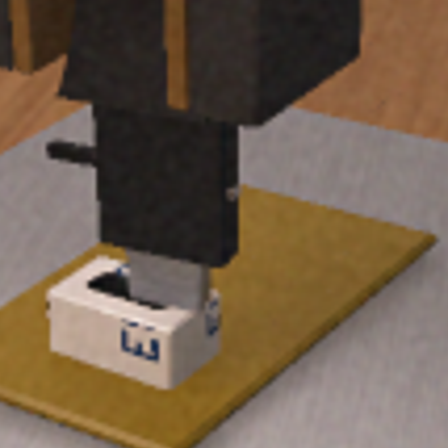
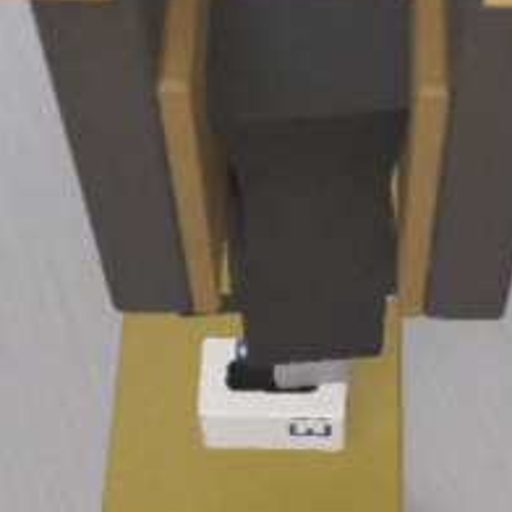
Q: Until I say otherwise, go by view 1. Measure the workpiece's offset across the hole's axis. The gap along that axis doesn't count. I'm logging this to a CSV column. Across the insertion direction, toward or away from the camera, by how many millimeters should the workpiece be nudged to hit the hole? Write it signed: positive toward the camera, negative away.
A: -2.8
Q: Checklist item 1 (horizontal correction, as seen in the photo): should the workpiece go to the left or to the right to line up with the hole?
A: Left
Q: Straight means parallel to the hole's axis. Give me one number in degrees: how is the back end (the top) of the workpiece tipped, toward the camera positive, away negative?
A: +2°
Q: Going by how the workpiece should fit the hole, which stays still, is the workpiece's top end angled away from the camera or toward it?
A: The top end is angled 2 degrees toward the camera.
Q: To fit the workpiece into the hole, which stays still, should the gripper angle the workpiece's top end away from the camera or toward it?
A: Angle the top end 2 degrees away from the camera.
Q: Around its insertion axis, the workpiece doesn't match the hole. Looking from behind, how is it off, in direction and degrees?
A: Counter-clockwise by 7°
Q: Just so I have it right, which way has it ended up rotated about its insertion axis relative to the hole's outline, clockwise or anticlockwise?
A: Anticlockwise
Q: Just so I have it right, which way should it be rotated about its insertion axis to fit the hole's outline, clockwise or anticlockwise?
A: Clockwise
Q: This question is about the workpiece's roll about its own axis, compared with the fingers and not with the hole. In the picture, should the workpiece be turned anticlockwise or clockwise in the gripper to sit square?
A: clockwise
